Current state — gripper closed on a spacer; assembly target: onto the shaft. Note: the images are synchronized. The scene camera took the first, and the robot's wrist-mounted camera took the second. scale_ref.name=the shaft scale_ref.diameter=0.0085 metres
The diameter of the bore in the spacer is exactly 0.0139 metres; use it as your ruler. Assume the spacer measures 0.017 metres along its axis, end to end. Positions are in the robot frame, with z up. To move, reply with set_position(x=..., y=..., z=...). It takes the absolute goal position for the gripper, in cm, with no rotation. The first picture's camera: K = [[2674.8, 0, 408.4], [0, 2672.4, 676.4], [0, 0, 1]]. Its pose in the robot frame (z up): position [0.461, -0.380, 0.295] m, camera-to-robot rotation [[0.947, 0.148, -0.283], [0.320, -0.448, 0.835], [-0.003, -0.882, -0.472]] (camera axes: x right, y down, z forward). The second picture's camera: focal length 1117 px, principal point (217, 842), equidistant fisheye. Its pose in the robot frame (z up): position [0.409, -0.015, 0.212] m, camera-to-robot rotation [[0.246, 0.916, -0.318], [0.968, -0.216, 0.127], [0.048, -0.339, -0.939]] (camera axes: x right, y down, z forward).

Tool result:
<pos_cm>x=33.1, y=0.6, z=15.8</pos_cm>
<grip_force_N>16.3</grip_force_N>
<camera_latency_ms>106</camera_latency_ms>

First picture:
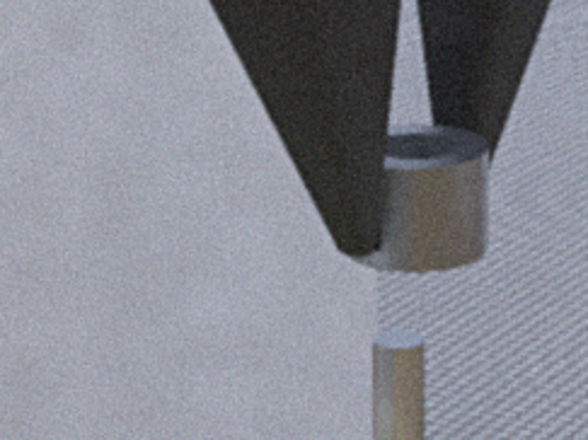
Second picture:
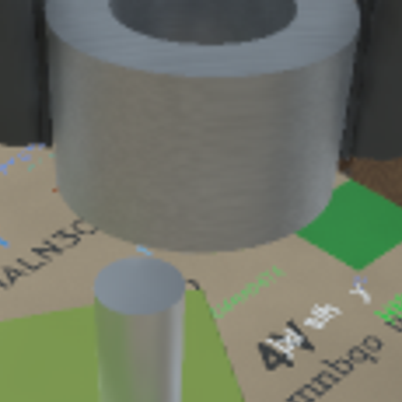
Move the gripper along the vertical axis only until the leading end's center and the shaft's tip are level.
set_position(x=33.1, y=0.6, z=14.4)
